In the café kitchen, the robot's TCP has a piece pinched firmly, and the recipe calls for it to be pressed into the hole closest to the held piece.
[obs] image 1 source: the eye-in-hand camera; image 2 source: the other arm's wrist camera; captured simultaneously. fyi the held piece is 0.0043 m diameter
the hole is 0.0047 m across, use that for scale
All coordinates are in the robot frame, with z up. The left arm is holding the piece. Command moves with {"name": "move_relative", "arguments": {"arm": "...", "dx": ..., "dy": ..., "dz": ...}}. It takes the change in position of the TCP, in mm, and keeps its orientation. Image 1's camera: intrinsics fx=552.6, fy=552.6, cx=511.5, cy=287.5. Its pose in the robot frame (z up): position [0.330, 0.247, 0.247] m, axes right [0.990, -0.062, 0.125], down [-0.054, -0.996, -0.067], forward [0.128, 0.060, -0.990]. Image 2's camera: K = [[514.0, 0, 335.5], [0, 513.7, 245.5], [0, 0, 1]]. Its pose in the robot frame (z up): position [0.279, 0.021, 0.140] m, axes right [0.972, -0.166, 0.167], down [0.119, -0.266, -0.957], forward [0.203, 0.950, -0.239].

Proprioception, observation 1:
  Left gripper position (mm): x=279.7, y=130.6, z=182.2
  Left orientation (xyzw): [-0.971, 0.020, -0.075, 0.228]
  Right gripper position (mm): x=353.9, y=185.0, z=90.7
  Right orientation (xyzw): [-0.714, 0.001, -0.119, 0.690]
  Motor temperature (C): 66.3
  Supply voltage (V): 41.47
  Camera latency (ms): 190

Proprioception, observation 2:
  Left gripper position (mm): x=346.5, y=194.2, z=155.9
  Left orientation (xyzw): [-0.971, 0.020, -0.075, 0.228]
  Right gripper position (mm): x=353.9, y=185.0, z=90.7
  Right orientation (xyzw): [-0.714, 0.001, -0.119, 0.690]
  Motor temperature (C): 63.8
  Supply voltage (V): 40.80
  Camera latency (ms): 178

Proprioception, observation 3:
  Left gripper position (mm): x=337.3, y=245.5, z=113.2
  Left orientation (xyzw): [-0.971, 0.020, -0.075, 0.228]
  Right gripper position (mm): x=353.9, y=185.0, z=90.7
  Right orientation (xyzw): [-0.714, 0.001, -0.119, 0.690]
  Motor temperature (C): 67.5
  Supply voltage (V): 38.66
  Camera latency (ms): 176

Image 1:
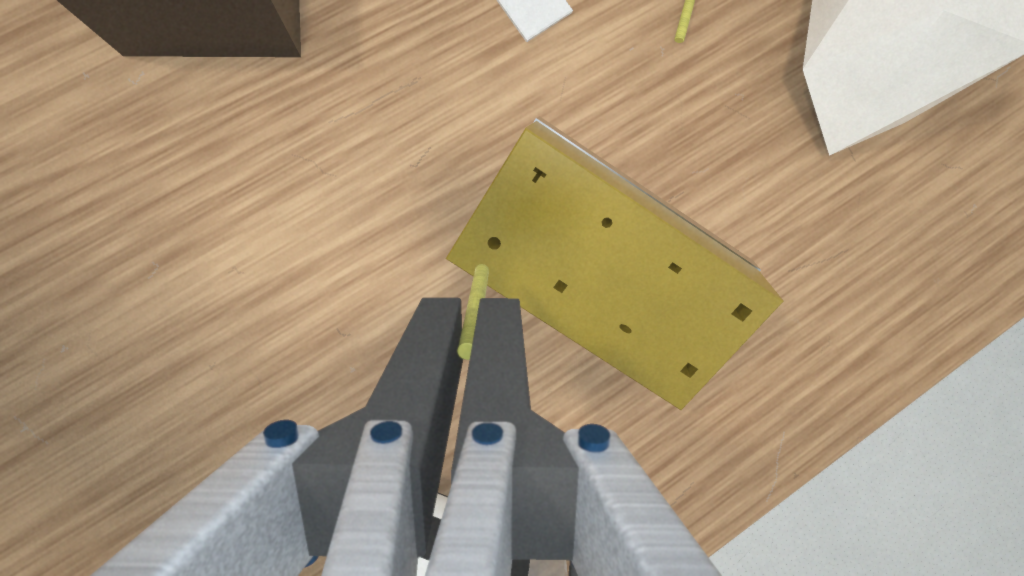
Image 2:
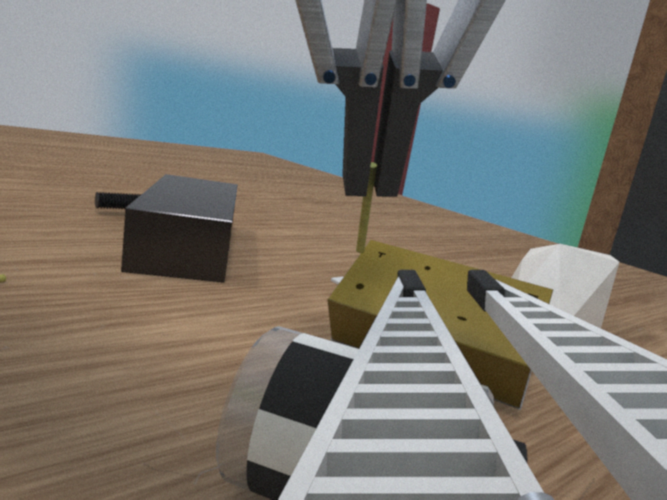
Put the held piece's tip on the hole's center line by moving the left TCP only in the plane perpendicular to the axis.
{"name": "move_relative", "arguments": {"arm": "left", "dx": -0.9, "dy": 1.2, "dz": 0.2}}
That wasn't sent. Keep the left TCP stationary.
{"name": "move_relative", "arguments": {"arm": "left", "dx": 0.0, "dy": 0.0, "dz": 0.0}}
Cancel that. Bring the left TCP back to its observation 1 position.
{"name": "move_relative", "arguments": {"arm": "left", "dx": -57.6, "dy": -114.9, "dz": 69.0}}
